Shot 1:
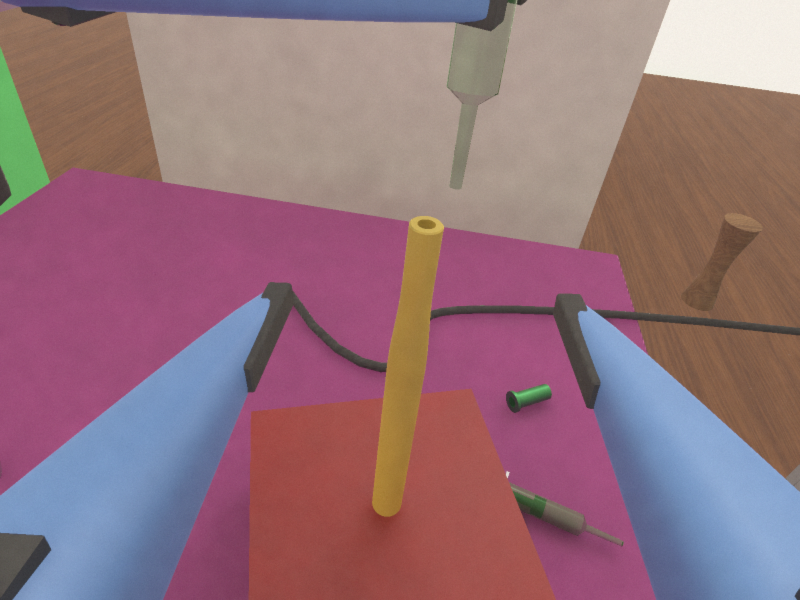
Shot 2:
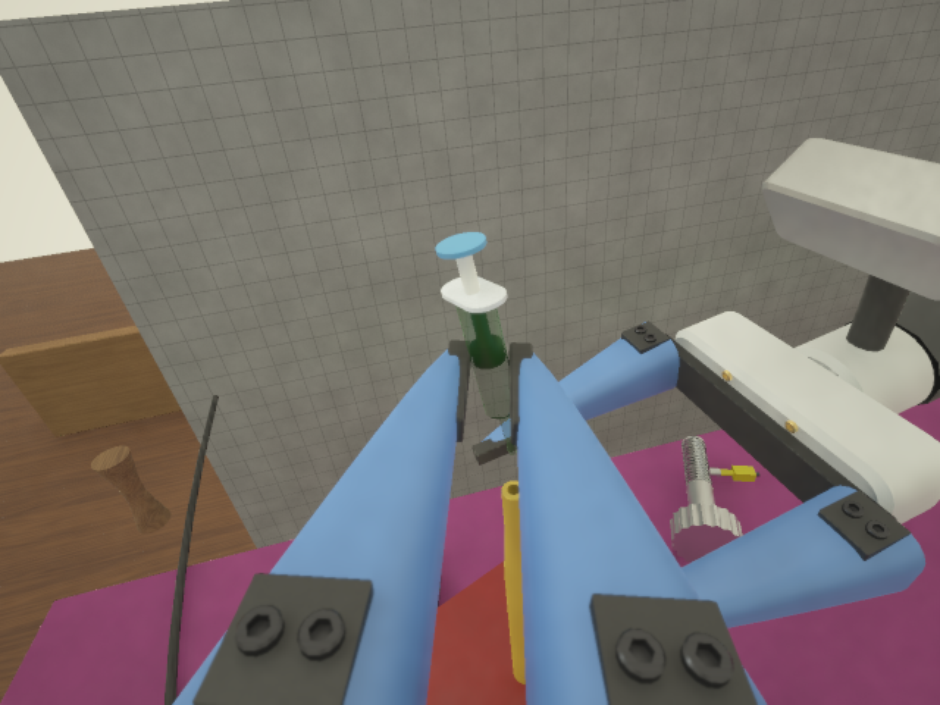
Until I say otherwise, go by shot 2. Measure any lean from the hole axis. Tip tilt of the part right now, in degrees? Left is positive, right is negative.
-7°
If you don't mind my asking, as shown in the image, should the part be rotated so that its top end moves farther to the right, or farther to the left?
Its top end should move 7° farther to the right.
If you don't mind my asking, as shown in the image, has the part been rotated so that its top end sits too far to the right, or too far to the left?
Its top end sits 7° too far to the left.
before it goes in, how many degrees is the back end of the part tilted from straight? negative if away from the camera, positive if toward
+2°
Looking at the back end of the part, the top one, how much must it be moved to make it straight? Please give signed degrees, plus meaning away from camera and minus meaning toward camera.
+2°
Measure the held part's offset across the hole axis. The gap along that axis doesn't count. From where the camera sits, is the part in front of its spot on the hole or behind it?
behind
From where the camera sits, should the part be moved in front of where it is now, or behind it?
in front
